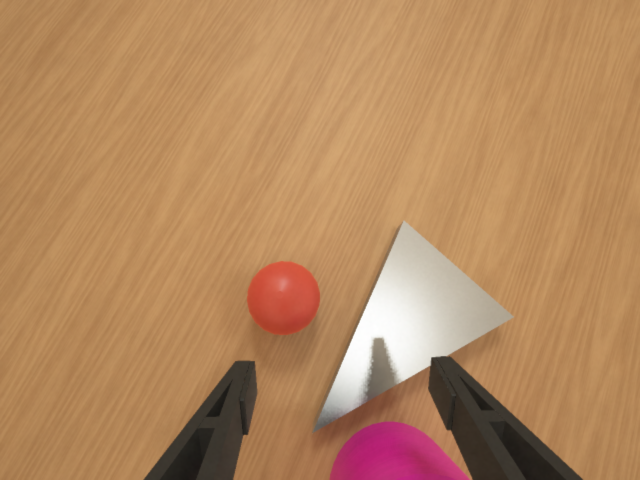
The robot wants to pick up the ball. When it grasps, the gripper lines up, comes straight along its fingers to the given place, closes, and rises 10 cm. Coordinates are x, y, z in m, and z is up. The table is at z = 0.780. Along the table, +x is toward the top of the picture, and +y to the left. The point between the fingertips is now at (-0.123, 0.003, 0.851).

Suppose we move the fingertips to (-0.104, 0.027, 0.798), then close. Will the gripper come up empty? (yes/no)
no
